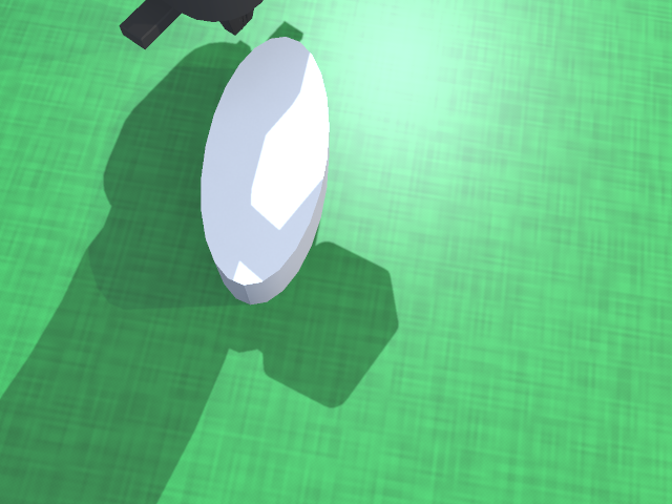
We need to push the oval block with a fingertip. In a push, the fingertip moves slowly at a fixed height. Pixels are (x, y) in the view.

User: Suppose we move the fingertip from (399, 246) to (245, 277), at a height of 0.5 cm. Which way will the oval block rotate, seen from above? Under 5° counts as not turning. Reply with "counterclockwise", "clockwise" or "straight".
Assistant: clockwise
